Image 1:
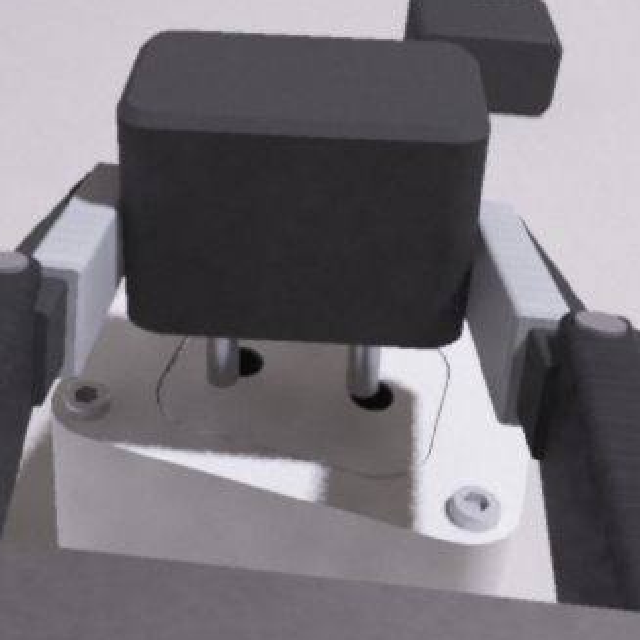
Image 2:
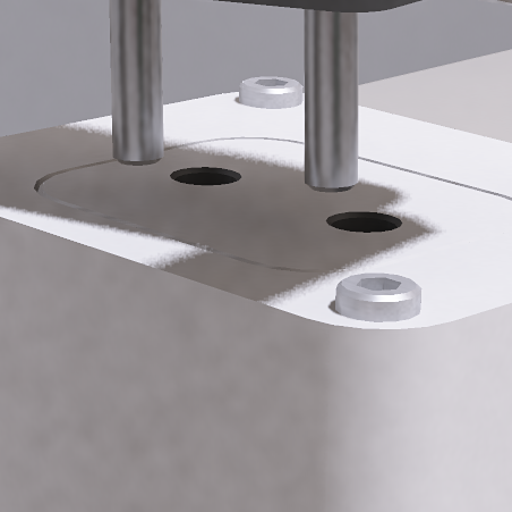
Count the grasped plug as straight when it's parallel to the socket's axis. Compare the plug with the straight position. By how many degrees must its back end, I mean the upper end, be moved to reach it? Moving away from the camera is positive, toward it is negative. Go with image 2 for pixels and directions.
-2°
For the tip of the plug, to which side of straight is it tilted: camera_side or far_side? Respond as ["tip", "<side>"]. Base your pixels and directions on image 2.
["tip", "camera_side"]
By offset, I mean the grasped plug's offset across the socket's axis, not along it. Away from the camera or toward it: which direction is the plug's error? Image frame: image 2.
Toward the camera.
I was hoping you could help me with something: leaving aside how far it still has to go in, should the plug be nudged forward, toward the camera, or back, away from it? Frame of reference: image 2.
back
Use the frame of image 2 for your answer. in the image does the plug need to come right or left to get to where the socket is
right
